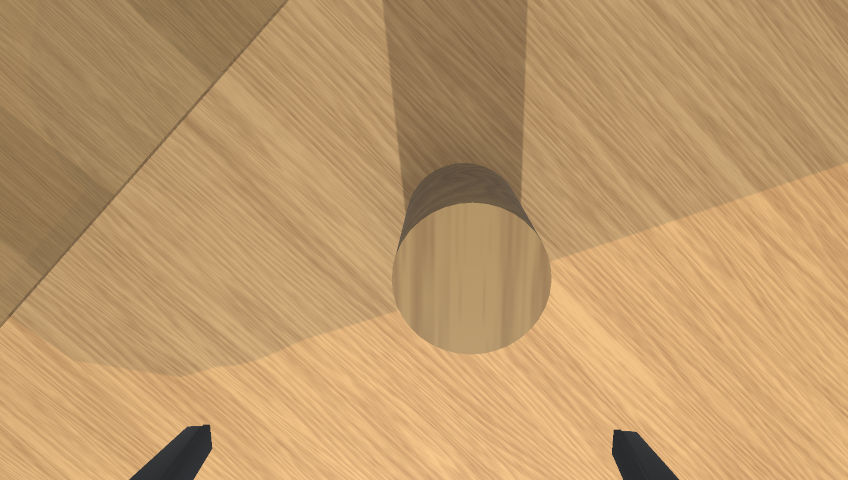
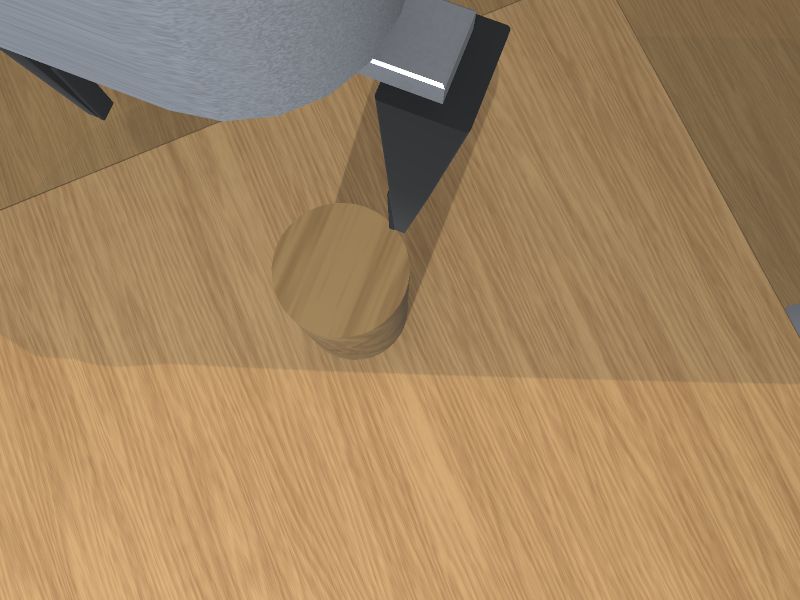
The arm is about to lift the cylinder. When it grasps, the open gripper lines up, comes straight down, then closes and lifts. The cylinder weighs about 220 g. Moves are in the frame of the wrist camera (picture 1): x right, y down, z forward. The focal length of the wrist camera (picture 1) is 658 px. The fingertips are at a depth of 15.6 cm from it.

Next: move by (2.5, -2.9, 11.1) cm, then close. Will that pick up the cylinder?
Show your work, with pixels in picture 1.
Open fingertips: (361, 285) and (596, 286)
Their height above the table: 11.3 cm
Way in: clear.
Between the pads: nothing. They close 0.2 cm short of it.
Answer: No
